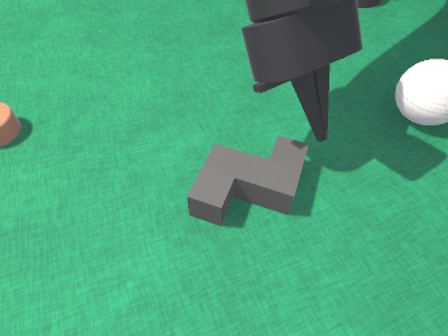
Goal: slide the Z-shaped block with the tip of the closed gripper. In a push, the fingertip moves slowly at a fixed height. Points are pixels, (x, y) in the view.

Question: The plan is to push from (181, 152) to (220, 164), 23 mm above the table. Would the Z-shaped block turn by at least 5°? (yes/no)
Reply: no
